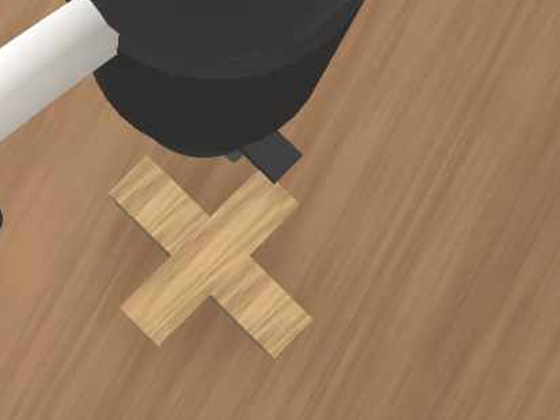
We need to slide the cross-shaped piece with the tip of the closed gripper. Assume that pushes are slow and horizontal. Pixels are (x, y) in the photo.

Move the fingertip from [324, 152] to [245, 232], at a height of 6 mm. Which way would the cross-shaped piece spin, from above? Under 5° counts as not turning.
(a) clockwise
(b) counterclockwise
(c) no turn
c
